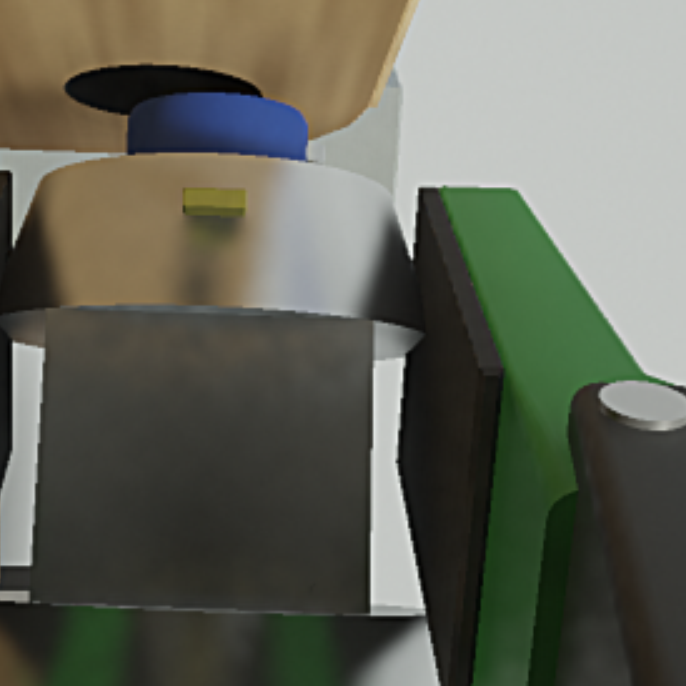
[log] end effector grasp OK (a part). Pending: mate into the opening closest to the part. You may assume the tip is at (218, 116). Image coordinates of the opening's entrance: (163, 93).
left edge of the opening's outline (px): (64, 89)
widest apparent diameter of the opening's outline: 198 px
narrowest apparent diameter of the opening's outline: 54 px
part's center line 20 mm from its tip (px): (208, 373)
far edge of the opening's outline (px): (163, 119)
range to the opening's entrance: 13.0 cm
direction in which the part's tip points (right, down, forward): [0.04, -0.97, 0.23]
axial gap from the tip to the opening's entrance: 2.7 mm
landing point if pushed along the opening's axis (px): (219, 82)
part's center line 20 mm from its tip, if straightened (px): (208, 373)
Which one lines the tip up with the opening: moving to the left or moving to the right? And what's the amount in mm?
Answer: left, 4.4 mm
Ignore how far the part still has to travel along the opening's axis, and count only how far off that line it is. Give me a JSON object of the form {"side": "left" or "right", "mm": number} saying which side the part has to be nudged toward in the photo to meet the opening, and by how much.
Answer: {"side": "left", "mm": 4.4}
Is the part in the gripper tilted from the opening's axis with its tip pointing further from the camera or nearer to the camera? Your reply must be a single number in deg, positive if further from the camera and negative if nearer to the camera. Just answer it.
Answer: 0
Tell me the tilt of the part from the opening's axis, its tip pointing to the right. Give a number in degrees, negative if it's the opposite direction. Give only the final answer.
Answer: 0
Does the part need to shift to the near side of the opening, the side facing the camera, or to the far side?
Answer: far
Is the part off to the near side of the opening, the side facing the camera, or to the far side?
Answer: near
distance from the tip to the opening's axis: 5.8 mm
